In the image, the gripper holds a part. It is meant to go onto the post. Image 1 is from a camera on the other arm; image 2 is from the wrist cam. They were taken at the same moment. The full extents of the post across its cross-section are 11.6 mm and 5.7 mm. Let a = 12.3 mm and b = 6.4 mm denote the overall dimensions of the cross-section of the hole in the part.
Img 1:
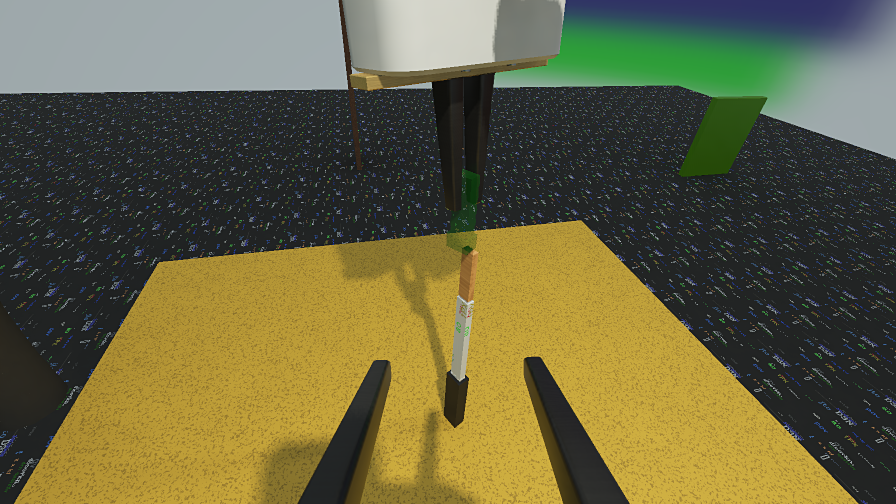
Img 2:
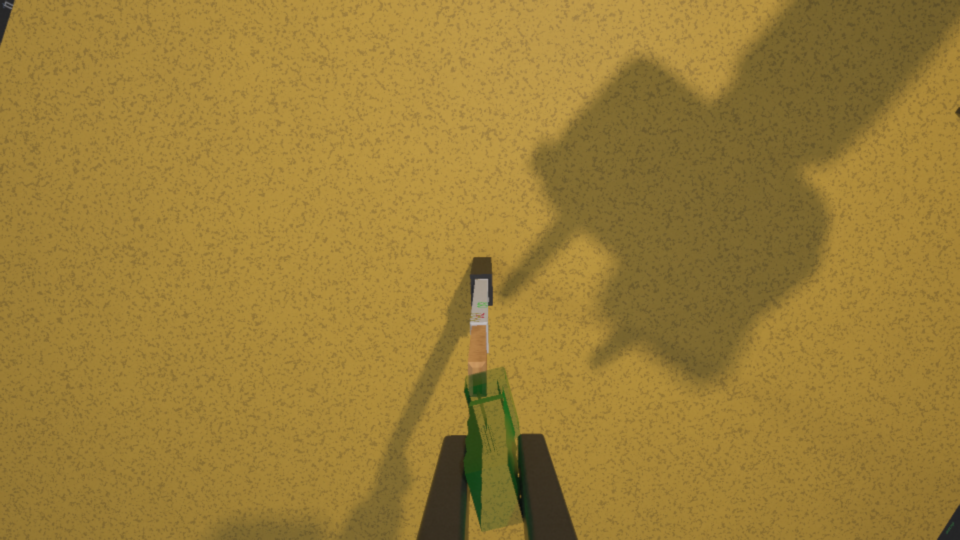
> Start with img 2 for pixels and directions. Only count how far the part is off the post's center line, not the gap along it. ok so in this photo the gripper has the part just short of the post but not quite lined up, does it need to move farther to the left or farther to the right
farther to the left
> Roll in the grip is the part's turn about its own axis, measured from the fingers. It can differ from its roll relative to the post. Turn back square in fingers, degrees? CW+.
+13°
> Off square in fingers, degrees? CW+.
-13°
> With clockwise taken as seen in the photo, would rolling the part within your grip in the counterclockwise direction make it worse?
Yes
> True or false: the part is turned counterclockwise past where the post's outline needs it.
True
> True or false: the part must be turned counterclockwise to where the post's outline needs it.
False
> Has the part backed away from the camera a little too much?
Yes
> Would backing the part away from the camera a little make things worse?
Yes
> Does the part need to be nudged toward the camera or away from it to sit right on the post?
Toward it
